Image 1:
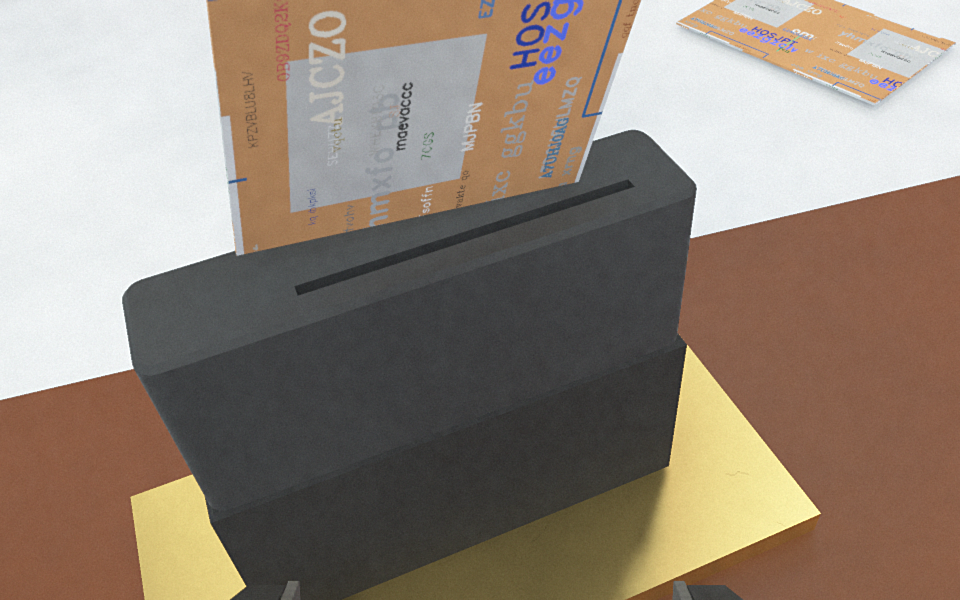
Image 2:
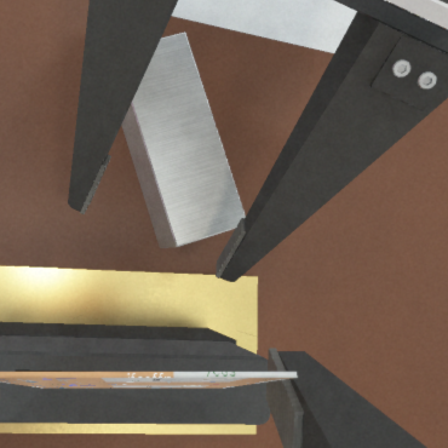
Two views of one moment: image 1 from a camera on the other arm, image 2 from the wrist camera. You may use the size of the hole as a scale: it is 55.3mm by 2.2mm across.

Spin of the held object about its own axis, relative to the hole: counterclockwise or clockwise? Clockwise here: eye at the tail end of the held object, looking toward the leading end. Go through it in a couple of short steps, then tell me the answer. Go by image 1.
Across its leading end, its midline runs from (246, 251) to (569, 182)
Matched to the hole, that would run from (244, 248) to (571, 185)
So it's rolled about 2° counterclockwise
So: Counterclockwise
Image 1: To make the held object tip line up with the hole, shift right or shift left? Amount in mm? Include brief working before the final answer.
Leading end at (419, 214), hole at (471, 234)
Gap along the axis ≈ 5.1 mm
Pushed straight in, it lands at (423, 240)
Its miss has a component of 48.6 px left
Scale that way ≈ 6.55 px/mm
Offset = 48.6 / 6.55 = 7.4 mm
So: 7.4 mm right
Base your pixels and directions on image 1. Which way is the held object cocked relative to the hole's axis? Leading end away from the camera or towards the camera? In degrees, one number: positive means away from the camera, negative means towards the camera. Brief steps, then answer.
If it were straight, the held object would be seen about 51° from end-on
It's seen about 42° from end-on
Its tail end leans 51 - 42 = 9° towards the camera, so its leading end points away from the camera
So: 9
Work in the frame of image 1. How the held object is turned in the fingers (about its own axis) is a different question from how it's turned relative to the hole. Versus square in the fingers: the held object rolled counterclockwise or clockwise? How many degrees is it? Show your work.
Across its leading end, its midline runs from (246, 251) to (569, 182)
Square in the fingers, that would run from (246, 251) to (569, 182)
So it's rolled about 0°
So: 0°
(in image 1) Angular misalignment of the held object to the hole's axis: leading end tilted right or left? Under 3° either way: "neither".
Left
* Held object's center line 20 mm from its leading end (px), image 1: (433, 111)
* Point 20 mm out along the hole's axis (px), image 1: (459, 123)
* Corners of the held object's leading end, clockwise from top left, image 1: (245, 249), (568, 180), (570, 184), (247, 254)
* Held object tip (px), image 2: (133, 386)
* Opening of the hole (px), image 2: (107, 375)
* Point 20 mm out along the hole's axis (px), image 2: (115, 389)
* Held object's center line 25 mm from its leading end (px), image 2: (133, 384)
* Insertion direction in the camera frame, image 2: [-0.15, 0.16, 0.98]
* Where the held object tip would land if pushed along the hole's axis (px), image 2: (130, 382)
